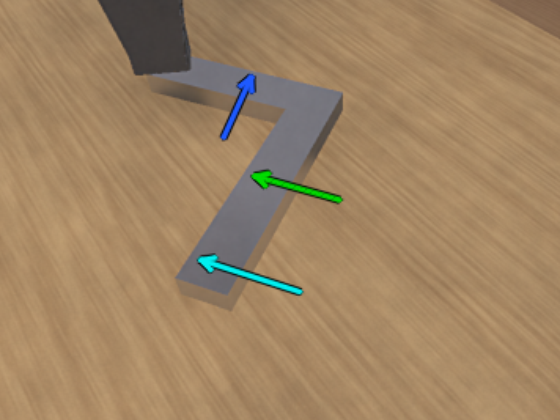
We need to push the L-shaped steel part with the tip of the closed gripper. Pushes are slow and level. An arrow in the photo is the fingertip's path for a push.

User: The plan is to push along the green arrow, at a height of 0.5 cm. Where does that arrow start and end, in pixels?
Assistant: From (339, 199) to (254, 176)

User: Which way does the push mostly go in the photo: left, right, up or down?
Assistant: left

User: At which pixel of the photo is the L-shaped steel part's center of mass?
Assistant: (252, 141)

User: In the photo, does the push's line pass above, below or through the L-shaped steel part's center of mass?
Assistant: Below it

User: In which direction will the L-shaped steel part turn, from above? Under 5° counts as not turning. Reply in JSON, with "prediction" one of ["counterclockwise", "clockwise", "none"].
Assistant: {"prediction": "clockwise"}
